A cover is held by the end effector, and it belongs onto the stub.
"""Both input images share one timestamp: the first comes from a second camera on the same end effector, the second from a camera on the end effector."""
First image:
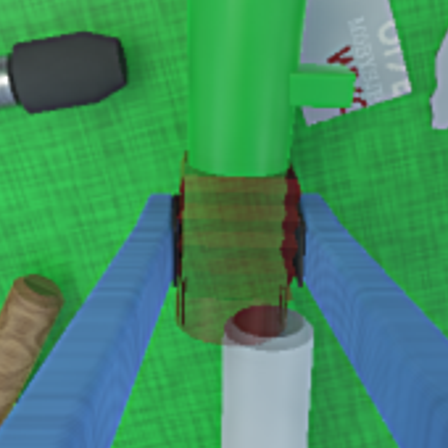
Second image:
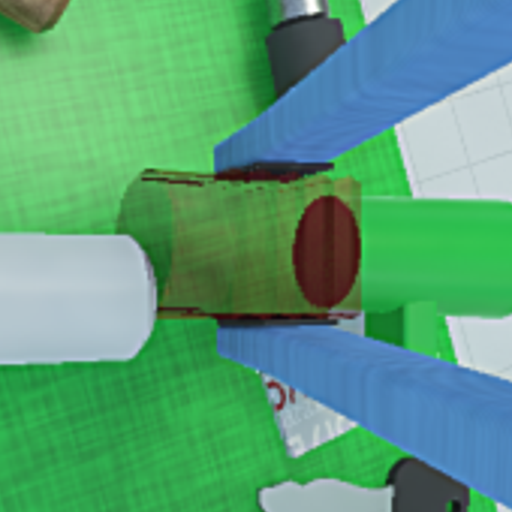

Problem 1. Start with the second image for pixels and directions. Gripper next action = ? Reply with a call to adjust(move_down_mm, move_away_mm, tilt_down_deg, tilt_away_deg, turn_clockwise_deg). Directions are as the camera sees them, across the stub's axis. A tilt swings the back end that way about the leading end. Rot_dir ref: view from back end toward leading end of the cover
adjust(8.3, 1.1, -2, -2, 0)
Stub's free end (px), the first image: (268, 320)
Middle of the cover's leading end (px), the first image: (230, 321)
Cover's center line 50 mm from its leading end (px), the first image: (242, 82)
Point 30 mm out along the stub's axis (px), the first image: (274, 186)
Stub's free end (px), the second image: (136, 297)
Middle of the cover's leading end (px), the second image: (142, 244)
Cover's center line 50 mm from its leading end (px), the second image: (398, 255)
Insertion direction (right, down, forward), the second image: [-0.92, 0.00, -0.38]
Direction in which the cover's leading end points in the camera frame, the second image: [-0.91, -0.03, -0.41]
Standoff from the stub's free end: 0.6 mm
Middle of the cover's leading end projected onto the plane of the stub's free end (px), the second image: (139, 243)
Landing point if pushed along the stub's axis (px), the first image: (230, 323)
